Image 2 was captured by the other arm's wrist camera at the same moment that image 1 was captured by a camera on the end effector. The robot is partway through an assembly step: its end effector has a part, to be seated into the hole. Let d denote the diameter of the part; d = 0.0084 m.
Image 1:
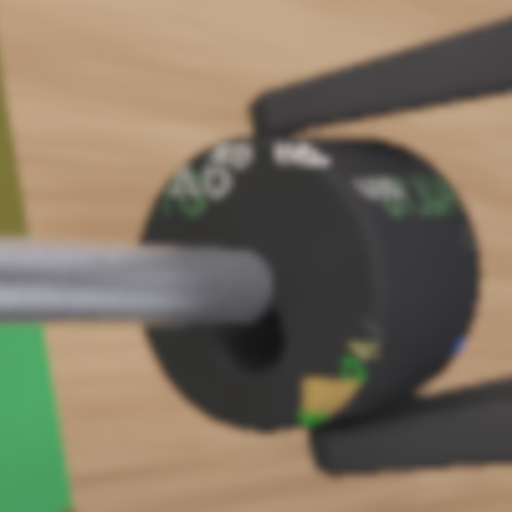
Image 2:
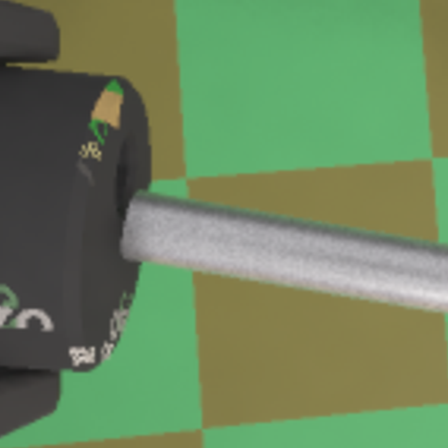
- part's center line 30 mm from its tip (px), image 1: [80, 283]
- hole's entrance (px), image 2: [126, 174]
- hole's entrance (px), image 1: [248, 336]
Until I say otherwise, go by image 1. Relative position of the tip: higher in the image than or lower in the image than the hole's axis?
higher
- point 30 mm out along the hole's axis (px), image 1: [88, 366]
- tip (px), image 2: [132, 224]
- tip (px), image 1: [240, 286]
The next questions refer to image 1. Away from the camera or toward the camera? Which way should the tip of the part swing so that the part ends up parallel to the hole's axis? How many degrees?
toward, 1 degree
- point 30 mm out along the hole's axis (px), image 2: [374, 196]
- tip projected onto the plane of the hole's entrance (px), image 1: [247, 285]
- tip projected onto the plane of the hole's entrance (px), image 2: [120, 223]
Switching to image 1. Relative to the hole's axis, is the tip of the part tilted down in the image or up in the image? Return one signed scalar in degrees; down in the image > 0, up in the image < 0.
+5
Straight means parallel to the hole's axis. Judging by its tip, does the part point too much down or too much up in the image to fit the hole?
down
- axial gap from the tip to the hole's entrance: 1 mm
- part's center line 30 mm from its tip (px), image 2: [379, 266]
